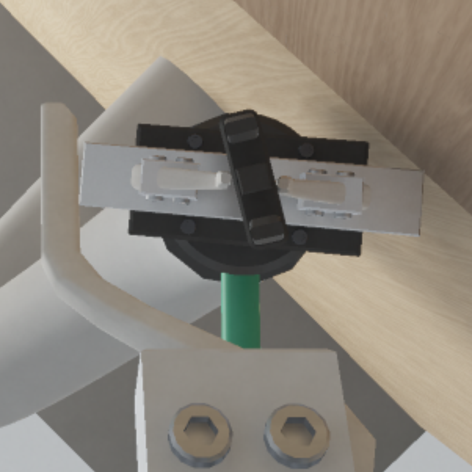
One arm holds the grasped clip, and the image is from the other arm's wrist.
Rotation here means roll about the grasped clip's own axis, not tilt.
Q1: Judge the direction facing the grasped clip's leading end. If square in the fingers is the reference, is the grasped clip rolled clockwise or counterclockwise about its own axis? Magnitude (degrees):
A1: counterclockwise, 18.4°
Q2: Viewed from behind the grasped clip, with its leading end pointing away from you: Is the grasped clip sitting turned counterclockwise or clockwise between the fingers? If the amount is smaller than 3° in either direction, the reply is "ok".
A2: clockwise
